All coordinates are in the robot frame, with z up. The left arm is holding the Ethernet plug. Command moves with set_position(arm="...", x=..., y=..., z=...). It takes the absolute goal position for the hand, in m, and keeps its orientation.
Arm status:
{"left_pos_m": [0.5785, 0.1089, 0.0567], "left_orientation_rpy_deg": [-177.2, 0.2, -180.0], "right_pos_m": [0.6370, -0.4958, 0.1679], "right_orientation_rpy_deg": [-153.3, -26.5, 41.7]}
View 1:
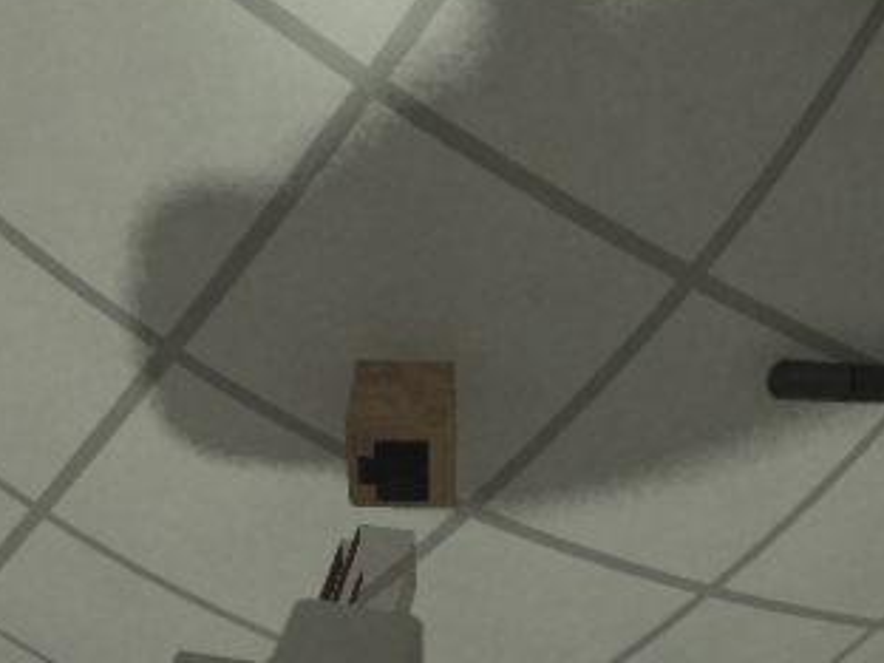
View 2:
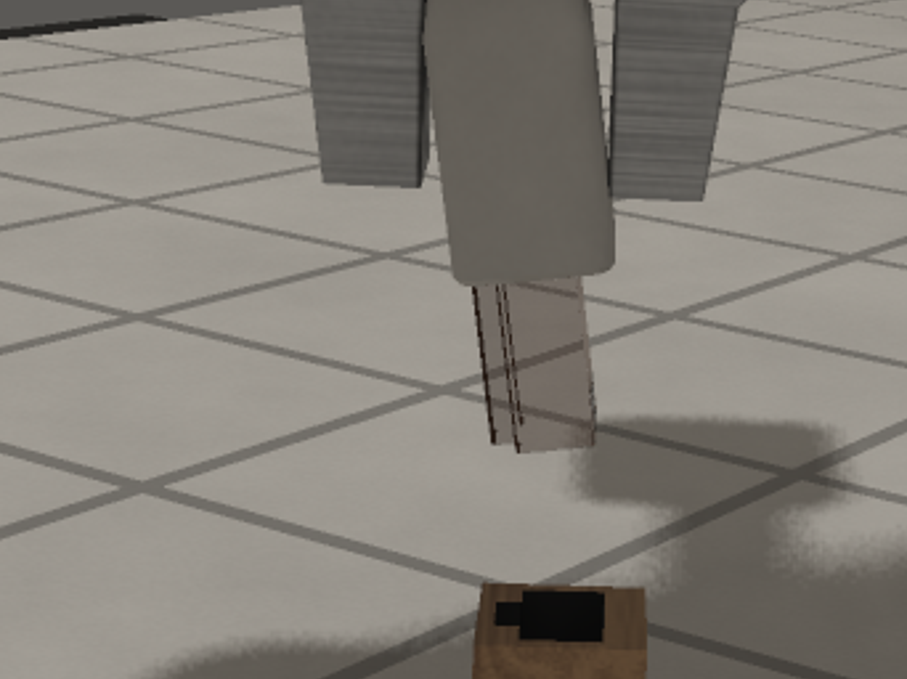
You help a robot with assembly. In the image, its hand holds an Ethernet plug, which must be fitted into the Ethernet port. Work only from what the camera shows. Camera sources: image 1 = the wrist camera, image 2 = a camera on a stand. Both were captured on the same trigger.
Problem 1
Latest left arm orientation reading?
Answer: [-177.2, 0.2, -180.0]
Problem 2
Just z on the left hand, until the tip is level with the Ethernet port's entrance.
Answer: set_position(arm="left", x=0.5785, y=0.1089, z=0.0400)
